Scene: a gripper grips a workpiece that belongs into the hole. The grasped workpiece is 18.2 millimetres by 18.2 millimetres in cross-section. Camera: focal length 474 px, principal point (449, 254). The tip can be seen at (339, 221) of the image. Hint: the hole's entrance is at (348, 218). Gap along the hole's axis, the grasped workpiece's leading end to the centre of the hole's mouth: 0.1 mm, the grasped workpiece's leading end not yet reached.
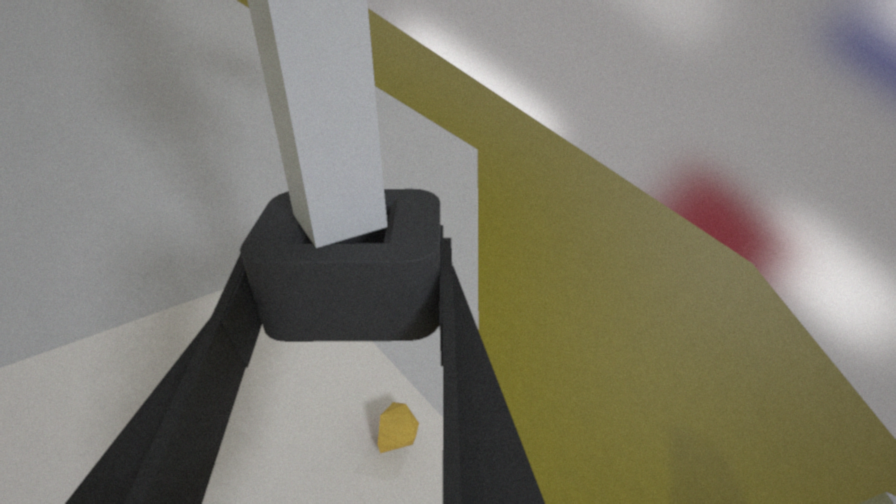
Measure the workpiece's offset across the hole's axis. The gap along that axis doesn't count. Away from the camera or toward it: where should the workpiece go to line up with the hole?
Away from it
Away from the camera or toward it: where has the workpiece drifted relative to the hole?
Toward it
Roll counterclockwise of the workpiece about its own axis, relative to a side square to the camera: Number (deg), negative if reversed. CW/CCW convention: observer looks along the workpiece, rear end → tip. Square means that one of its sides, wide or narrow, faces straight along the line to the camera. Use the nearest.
16
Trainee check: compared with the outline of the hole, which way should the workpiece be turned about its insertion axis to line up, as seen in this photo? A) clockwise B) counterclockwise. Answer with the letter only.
A
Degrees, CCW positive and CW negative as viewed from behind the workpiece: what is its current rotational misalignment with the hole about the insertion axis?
31°
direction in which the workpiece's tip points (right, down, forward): [0.00, 0.82, 0.57]
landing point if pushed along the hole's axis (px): (339, 221)
